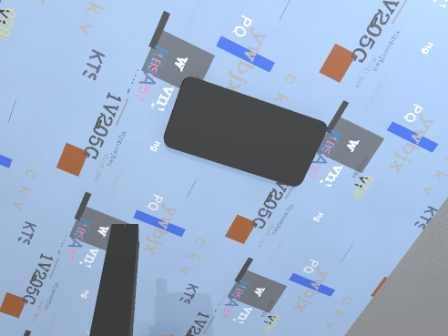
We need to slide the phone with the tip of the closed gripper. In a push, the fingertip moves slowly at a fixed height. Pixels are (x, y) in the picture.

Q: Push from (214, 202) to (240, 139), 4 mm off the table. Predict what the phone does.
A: It slides along with almost no turn.
